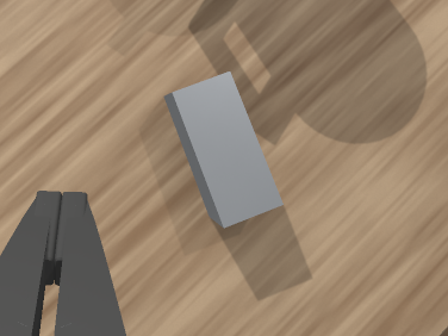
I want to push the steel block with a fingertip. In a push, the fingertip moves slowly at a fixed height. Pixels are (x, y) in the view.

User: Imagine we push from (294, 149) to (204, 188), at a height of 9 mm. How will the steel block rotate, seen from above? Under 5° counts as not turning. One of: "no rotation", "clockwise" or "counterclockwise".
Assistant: clockwise
